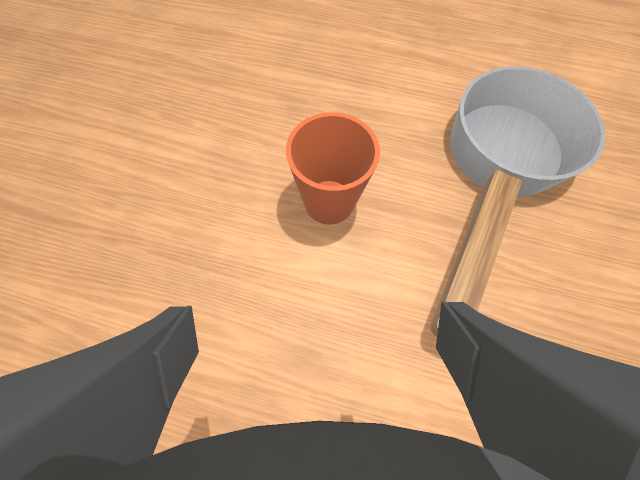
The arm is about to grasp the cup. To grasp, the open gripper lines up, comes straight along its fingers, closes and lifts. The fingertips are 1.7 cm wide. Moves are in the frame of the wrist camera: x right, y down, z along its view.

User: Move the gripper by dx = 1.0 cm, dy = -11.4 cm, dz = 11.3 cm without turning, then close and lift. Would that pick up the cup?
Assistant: No.

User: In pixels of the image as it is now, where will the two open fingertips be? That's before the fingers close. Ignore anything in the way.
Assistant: (277, 108) and (391, 107)

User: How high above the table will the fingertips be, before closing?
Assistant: 9.4 cm
